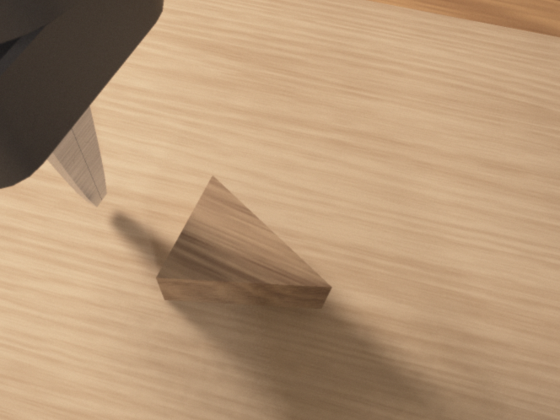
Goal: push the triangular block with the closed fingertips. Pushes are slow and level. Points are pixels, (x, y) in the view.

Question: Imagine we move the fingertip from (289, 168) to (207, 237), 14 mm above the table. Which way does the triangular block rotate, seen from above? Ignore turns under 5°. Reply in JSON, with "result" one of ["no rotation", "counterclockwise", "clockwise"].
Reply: {"result": "counterclockwise"}
